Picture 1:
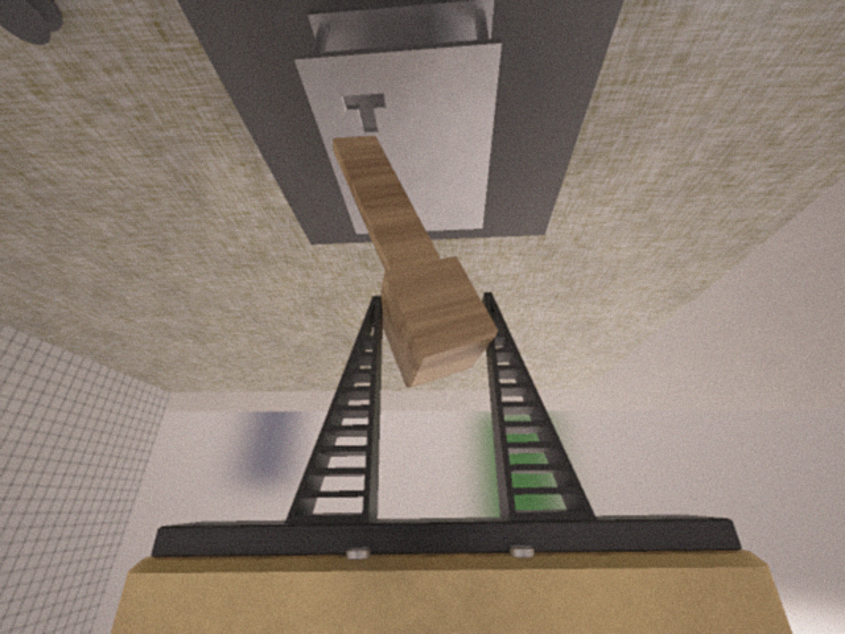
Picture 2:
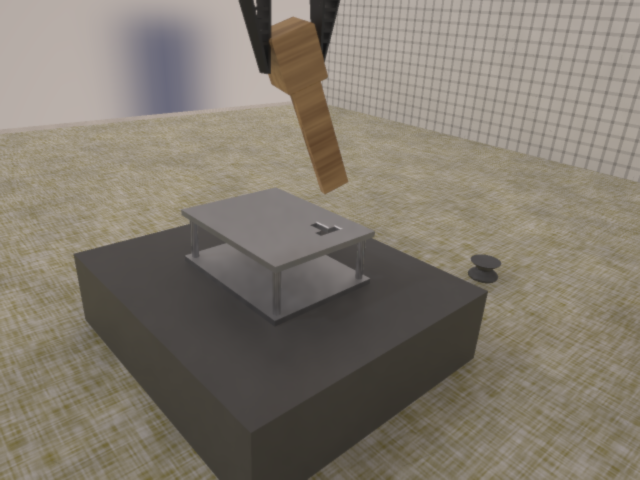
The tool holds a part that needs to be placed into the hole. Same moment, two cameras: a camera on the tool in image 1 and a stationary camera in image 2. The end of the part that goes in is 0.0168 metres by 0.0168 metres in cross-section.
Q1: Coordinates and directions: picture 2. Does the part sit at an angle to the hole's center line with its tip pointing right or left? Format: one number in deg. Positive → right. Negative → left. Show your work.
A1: Tip at (330, 183)
50 mm back along its center line: (307, 109)
If it were straight, that would be at (335, 99)
The difference has a component of 26.3 px left
At about 1.78 px/mm, that's 26.3 / 1.78 = 14.8 mm
Its tail end leans asin(14.8 / 50) = 17° that way, so its tip points right
Final answer: 17
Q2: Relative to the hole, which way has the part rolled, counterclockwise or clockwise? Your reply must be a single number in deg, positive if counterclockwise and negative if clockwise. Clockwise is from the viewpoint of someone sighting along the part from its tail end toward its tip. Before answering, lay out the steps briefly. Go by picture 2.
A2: Across its tip, its midline runs from (318, 189) to (341, 176)
Matched to the hole, that would run from (320, 190) to (339, 175)
So it's rolled about 16° clockwise
Final answer: -16
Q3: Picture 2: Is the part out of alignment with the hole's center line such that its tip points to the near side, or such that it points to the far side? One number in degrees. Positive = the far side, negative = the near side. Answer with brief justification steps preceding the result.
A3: If it were straight, the part would be seen about 72° from end-on
It's seen about 58° from end-on
Its tail end leans 72 - 58 = 14° to the near side, so its tip points to the far side
Final answer: 14
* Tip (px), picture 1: (354, 156)
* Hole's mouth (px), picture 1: (367, 115)
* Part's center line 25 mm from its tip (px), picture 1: (373, 198)
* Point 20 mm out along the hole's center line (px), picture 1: (363, 145)
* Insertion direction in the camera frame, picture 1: [0.01, -0.89, 0.46]
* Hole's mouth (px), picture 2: (321, 227)
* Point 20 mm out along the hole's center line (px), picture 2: (323, 198)
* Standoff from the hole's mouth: 30.3 mm
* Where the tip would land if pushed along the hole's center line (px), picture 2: (327, 228)
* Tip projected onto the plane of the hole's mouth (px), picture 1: (360, 108)
